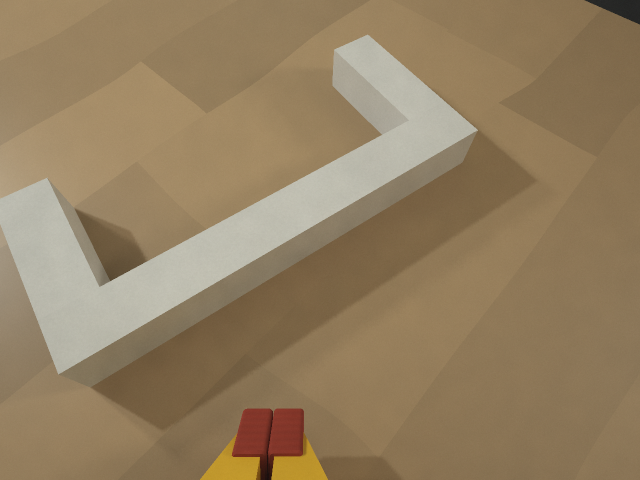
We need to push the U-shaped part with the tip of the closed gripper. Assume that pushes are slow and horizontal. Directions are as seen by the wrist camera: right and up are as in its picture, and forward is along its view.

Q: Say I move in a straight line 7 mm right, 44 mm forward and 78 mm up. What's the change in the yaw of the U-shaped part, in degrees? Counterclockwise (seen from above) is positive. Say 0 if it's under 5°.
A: 6

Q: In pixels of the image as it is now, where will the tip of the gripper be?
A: (305, 166)

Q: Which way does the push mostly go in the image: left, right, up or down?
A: up
